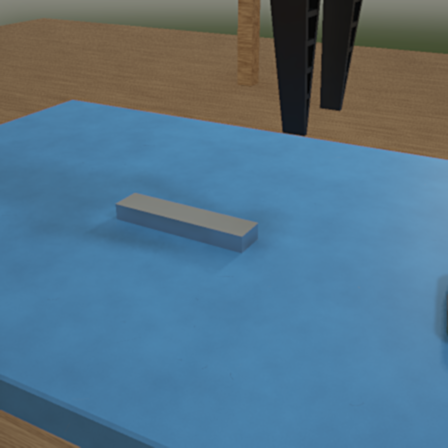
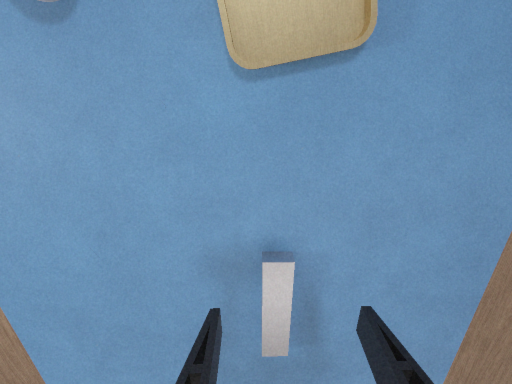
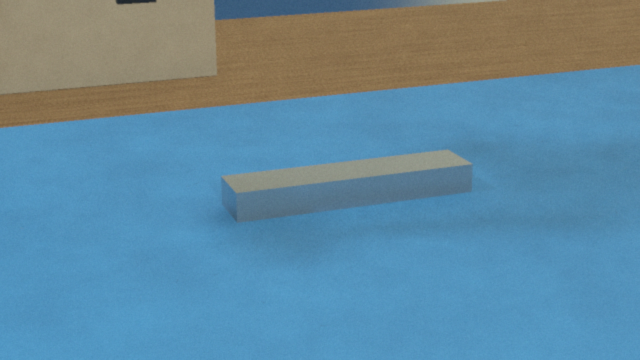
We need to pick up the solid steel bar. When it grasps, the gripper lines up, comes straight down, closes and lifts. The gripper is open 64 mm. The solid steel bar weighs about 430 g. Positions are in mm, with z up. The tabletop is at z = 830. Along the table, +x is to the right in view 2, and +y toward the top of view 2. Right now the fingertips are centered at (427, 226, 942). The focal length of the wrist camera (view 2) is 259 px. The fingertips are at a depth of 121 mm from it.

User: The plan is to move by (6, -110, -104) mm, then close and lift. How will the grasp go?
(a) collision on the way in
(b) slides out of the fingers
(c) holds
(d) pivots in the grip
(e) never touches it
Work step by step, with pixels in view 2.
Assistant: Open fingertips: (244, 308) and (308, 307)
Their height above the table: 8 mm
Way in: clear.
The fingers overlap it by 8 mm from their tips.
Width at the pads: 27 mm
Once gripped, the pads press on it head-on.
Weight: about 430 g
Center of mass: (275, 307), 1 mm horizontally from the middle of where it's gripped
The pads can hold that.
Answer: c

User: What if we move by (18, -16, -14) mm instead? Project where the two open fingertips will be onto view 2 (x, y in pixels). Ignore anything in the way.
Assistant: (259, 319) and (378, 317)

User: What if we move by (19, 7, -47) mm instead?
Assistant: (259, 247) and (362, 246)

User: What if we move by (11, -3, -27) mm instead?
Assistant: (246, 281) and (359, 280)

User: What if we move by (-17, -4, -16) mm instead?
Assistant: (193, 299) and (314, 298)

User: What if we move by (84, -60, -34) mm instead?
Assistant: (355, 339) and (448, 337)

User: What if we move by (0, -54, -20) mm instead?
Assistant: (229, 355) and (332, 353)

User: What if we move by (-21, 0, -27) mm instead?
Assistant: (189, 278) and (303, 276)

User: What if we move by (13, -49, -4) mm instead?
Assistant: (250, 375) and (364, 373)
